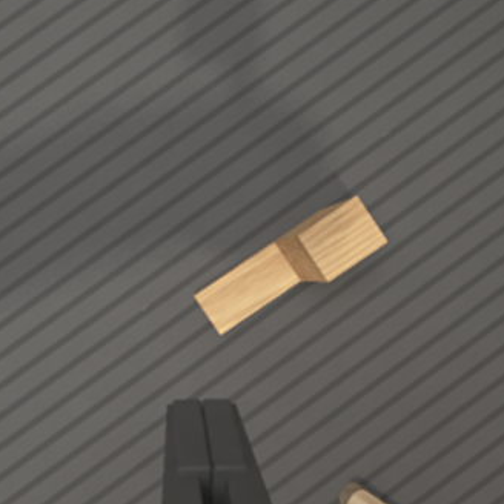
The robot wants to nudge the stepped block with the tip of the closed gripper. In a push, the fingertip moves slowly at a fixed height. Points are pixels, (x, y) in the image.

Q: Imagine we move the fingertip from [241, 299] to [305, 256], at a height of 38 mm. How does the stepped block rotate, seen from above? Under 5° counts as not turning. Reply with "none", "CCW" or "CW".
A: none
